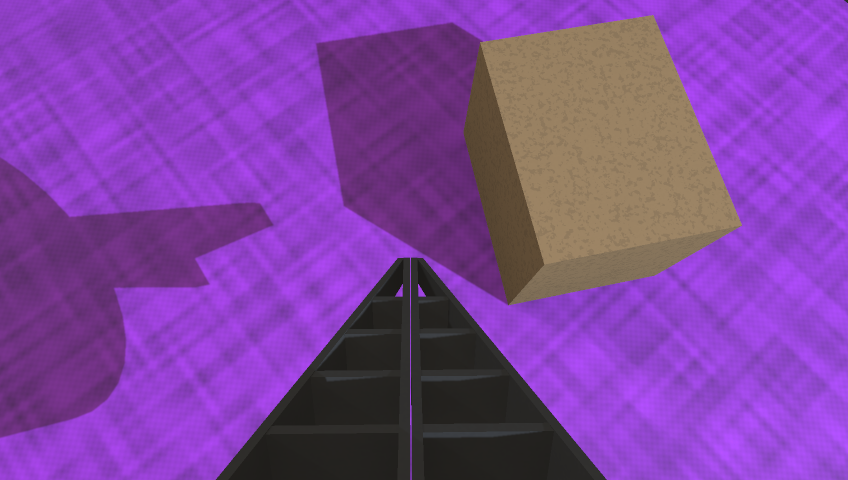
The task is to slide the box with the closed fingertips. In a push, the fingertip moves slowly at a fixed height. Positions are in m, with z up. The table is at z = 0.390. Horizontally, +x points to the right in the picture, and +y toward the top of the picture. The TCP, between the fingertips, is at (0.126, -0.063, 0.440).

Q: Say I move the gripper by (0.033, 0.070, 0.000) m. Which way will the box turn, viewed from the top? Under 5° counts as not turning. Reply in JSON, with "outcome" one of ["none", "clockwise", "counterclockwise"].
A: {"outcome": "clockwise"}
